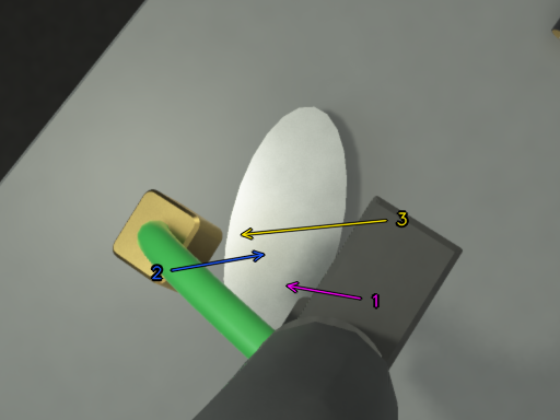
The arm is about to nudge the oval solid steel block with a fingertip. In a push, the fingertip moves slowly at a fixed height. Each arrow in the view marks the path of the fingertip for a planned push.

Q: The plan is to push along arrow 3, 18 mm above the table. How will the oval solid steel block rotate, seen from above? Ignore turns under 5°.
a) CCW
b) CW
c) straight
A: c
